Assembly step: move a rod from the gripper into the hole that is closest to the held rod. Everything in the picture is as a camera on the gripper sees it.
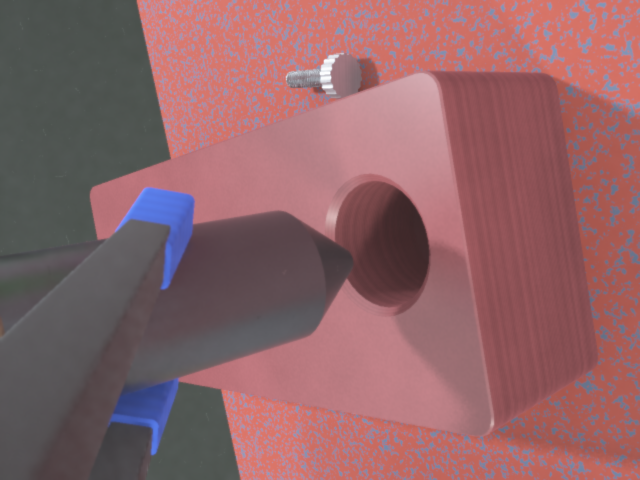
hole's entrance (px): [373, 246]
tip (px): [345, 260]
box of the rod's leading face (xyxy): [337, 248, 353, 272]
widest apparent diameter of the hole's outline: 129 px
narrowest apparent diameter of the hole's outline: 91 px
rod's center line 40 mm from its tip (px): [182, 299]
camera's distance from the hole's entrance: 15.6 cm
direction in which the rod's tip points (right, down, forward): [0.79, -0.16, 0.59]
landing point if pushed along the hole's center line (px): [381, 251]
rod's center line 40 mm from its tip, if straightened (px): [189, 299]

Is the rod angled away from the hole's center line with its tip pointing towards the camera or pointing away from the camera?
towards

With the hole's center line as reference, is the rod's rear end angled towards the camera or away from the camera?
away

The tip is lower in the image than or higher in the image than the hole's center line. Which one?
lower

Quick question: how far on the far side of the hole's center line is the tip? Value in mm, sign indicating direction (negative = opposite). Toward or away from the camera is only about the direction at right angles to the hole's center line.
-2.1
